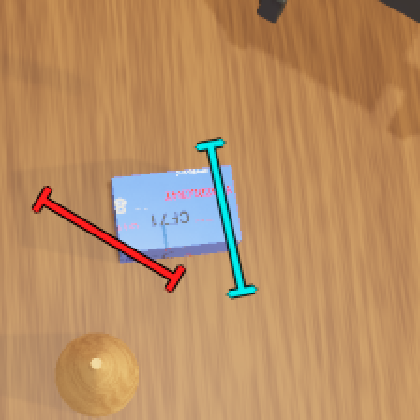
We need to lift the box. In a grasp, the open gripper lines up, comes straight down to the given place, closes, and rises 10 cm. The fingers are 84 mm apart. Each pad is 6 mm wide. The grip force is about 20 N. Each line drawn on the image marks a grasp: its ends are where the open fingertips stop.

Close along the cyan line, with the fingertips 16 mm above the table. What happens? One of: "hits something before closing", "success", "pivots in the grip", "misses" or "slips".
success
